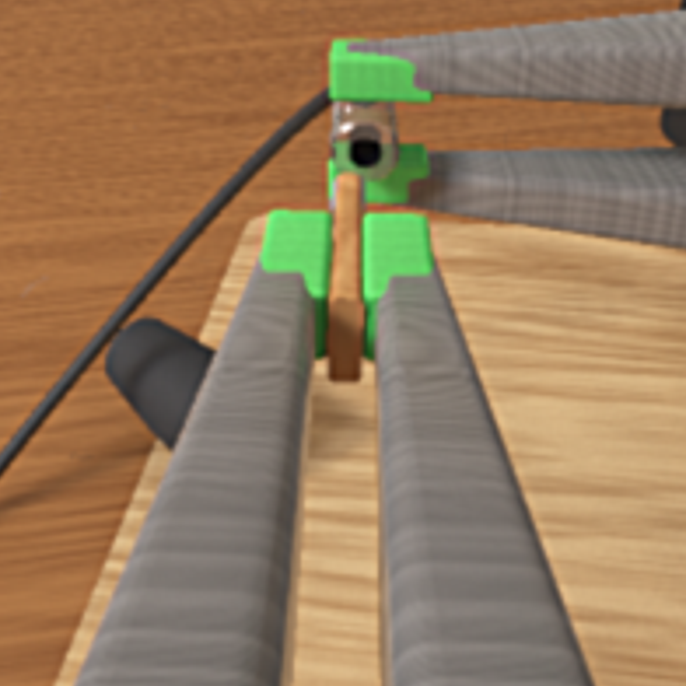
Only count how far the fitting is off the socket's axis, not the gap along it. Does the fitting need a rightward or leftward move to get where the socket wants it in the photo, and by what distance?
Rightward, 2.2 mm
